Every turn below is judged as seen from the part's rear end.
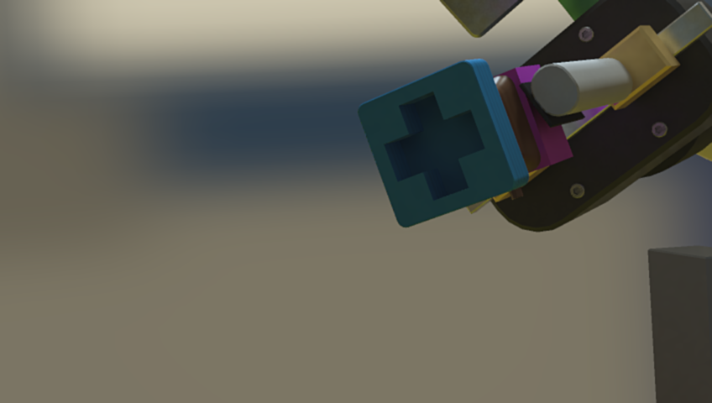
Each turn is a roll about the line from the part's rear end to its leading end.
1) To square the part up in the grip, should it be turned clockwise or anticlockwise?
clockwise
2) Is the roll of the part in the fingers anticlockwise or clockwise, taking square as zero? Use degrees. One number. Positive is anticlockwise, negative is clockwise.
17
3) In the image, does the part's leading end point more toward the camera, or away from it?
toward
